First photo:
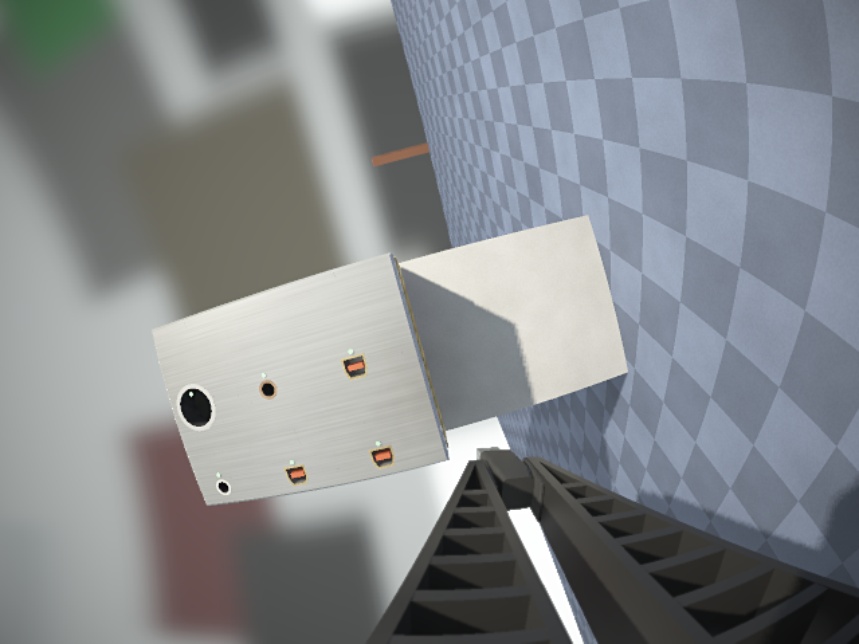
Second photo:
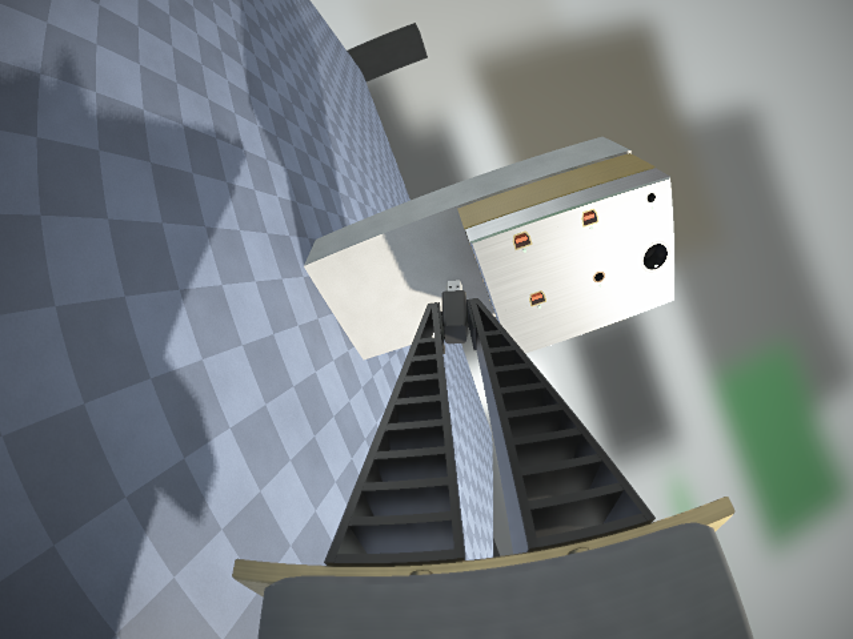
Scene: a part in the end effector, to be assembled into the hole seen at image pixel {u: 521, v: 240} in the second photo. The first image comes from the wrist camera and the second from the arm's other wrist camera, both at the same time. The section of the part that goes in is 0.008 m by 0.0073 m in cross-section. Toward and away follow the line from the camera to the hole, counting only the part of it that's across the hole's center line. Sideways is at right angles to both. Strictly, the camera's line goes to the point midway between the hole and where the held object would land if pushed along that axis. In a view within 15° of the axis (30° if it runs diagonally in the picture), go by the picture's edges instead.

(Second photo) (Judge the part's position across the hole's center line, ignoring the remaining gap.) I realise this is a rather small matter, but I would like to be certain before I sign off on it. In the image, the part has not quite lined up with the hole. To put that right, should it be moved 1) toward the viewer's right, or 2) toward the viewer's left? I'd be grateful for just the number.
1
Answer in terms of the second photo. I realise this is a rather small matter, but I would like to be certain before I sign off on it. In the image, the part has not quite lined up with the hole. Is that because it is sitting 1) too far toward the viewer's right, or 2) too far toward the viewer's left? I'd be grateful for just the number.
2
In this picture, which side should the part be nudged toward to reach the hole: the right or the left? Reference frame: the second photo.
It should be nudged toward the right.
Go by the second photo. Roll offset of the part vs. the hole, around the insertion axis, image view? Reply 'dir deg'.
cw 16
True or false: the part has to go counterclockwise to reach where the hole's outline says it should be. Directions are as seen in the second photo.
True.
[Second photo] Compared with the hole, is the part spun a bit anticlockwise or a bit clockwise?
clockwise
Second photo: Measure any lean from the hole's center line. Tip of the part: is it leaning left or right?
Right.
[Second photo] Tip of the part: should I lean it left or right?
Left.
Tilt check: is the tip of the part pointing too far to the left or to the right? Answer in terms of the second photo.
right
